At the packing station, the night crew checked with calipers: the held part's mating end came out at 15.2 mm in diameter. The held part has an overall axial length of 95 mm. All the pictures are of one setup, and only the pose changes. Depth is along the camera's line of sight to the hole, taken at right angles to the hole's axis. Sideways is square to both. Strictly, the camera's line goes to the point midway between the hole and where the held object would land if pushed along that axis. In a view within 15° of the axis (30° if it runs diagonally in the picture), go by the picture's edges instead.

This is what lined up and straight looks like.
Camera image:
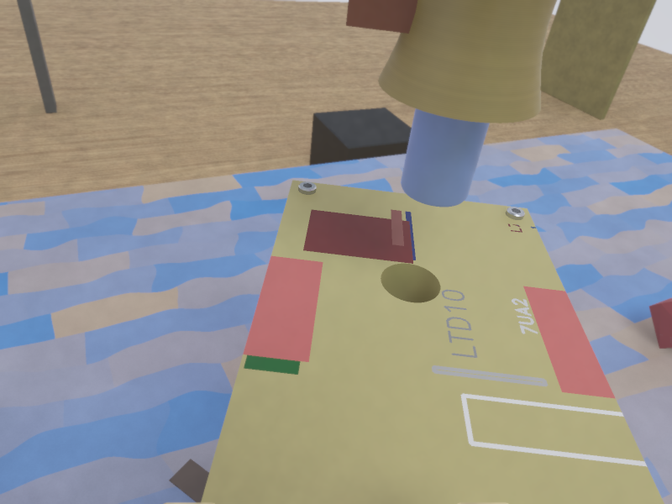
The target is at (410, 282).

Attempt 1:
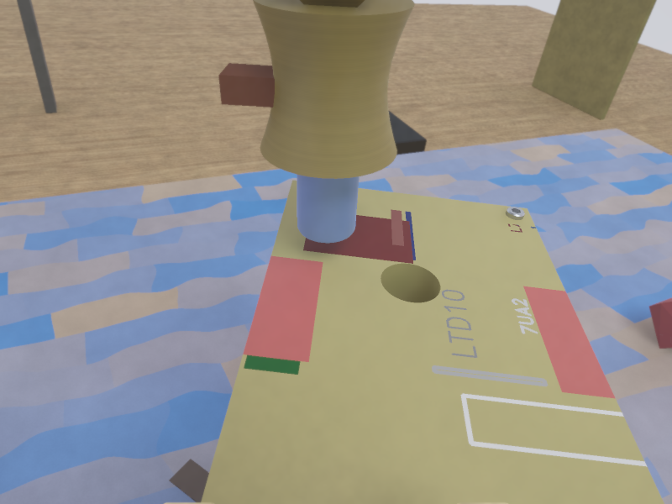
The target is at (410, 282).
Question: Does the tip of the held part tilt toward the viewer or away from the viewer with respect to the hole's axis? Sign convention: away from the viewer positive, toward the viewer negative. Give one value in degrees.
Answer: -0.3

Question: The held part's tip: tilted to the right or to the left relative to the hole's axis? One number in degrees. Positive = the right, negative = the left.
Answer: 3.7
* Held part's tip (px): (326, 227)

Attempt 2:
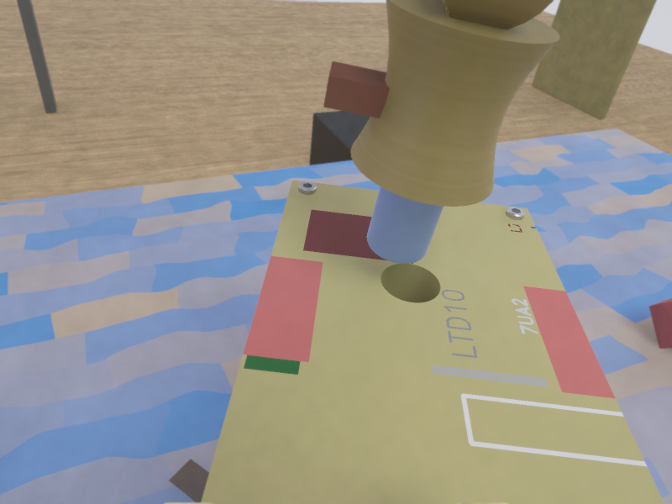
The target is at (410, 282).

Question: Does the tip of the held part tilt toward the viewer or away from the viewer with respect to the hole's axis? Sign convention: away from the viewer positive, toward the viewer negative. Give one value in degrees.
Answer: 0.6

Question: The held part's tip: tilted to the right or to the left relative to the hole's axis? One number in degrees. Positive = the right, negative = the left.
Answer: -4.9
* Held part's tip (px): (396, 244)

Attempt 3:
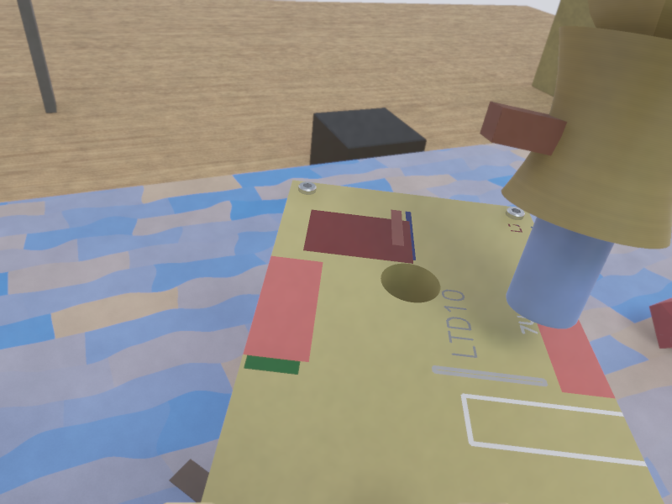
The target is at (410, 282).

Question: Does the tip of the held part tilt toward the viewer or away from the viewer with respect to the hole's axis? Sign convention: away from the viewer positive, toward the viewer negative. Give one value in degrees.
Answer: -14.1

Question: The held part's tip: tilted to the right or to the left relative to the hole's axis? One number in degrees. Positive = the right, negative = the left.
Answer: -0.5
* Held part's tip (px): (539, 309)

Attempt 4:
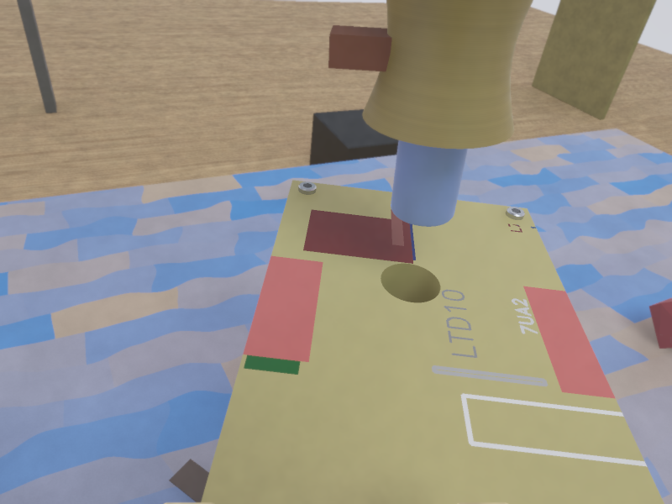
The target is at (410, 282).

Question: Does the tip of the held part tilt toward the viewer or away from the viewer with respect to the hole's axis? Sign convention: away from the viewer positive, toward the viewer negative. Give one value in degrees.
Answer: -1.4

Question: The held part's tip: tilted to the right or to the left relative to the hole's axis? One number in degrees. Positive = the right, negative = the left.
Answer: 3.7
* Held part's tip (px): (421, 210)

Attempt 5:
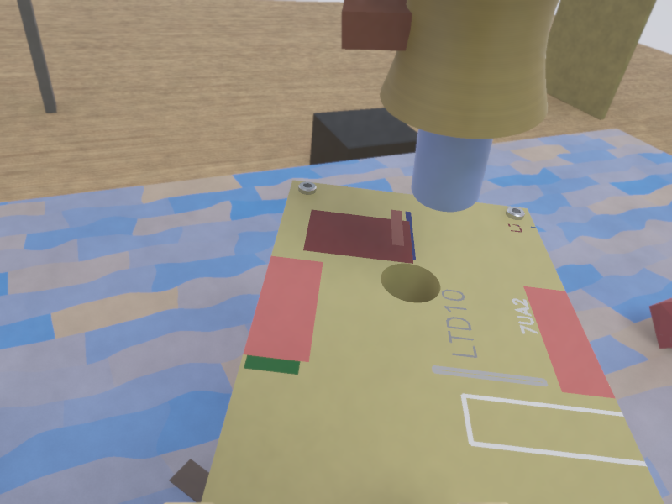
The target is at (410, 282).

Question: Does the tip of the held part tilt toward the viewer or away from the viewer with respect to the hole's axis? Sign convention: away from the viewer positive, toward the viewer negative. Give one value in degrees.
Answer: 6.9

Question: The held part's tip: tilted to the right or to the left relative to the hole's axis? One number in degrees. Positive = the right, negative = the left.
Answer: 3.8
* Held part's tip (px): (444, 192)
